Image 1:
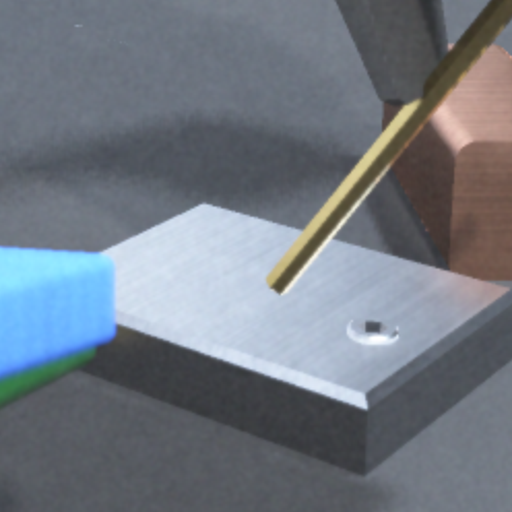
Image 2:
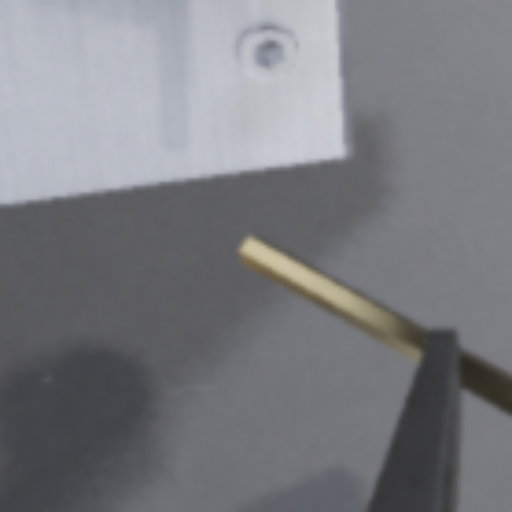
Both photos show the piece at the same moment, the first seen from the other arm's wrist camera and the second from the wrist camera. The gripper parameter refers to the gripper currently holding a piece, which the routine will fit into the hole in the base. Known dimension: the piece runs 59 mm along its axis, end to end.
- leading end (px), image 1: (275, 286)
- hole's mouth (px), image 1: (373, 326)
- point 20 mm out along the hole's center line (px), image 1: (379, 192)
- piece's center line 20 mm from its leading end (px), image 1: (362, 179)
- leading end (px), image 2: (250, 250)
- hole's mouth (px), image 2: (268, 54)
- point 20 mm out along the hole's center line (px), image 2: (285, 148)
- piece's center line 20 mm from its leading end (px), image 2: (365, 313)
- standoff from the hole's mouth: 11.4 mm
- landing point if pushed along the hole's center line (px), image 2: (243, 192)
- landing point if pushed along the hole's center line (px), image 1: (272, 365)
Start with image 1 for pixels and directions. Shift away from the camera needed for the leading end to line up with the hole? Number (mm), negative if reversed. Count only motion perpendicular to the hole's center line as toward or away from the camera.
+14.0
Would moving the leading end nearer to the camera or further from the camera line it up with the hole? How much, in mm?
further, 14.0 mm
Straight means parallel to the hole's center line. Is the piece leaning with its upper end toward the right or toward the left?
Its upper end is leaning toward the right.
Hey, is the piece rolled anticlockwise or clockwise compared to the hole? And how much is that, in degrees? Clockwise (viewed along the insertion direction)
Unclear from this view: somewhere between 22 degrees clockwise and 11 degrees anticlockwise. A closer look or another angle would help.
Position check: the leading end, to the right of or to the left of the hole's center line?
left
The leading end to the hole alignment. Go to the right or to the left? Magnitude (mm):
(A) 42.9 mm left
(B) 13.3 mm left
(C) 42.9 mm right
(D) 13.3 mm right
D
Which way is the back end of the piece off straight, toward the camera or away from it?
Toward the camera, by 12°.
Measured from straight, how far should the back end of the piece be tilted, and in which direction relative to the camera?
12°, away from the camera
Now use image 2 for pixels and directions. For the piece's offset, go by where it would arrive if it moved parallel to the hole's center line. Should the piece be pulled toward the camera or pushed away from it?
pulled
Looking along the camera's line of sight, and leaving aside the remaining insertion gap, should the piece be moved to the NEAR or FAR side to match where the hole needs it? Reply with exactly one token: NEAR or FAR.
NEAR
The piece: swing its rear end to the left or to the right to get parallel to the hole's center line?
left
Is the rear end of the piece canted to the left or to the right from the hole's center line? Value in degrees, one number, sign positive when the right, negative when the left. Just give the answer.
+33
